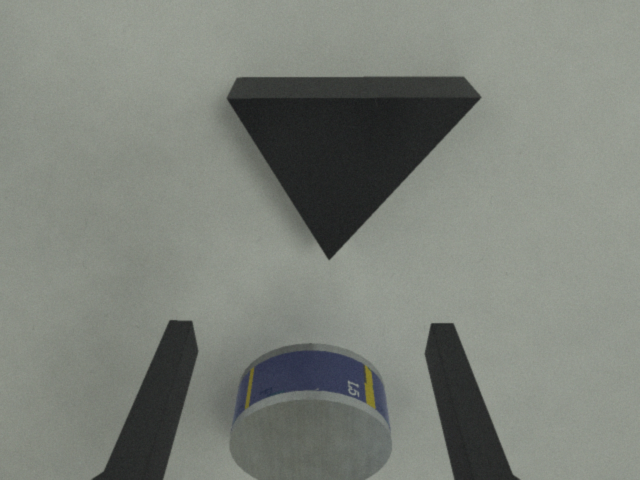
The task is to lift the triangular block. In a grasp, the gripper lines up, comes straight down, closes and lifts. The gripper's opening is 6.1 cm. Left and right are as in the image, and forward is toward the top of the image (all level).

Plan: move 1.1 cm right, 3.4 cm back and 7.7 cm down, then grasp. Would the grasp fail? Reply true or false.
true

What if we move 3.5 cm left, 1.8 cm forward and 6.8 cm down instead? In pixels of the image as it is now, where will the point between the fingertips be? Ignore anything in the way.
(215, 161)

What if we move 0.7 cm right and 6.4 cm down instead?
(332, 210)

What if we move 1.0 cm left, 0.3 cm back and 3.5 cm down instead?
(284, 264)
